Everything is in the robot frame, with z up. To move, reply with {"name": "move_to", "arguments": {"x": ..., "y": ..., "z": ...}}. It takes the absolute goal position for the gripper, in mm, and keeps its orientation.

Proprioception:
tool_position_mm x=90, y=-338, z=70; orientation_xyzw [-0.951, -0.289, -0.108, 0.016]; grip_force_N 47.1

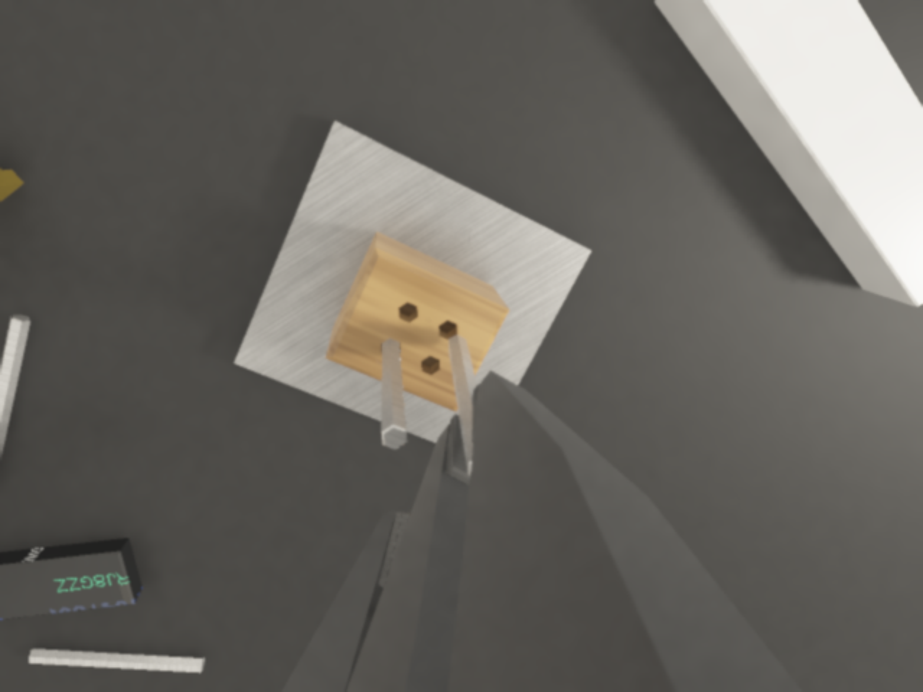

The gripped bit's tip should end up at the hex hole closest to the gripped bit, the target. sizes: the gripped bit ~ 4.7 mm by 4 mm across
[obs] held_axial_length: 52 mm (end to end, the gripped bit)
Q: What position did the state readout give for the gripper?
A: x=90, y=-338, z=70
